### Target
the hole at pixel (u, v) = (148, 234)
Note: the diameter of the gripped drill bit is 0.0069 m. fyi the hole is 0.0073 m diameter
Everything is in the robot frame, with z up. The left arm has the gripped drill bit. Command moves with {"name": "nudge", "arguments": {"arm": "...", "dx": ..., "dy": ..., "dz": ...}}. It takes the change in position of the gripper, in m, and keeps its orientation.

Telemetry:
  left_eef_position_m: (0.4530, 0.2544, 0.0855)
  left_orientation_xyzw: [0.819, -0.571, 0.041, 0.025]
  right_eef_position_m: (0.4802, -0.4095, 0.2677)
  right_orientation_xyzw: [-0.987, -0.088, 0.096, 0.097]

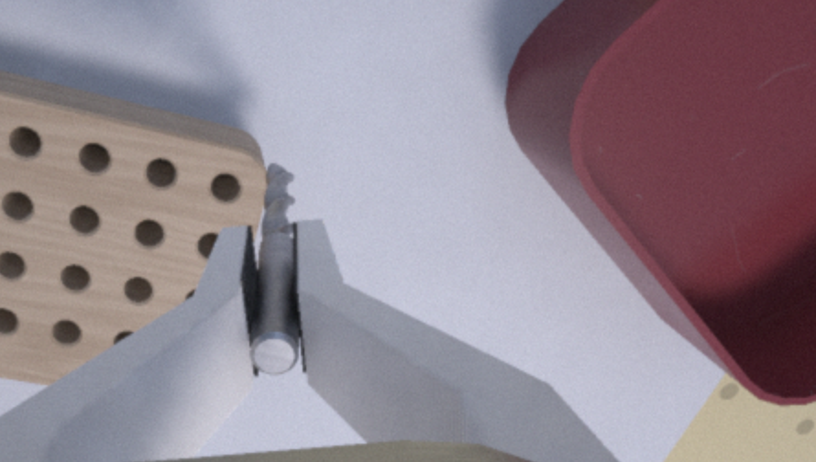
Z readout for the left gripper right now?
0.0855 m

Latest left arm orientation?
[0.819, -0.571, 0.041, 0.025]

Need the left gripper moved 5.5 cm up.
{"name": "nudge", "arguments": {"arm": "left", "dx": 0.0000, "dy": 0.0000, "dz": 0.0550}}
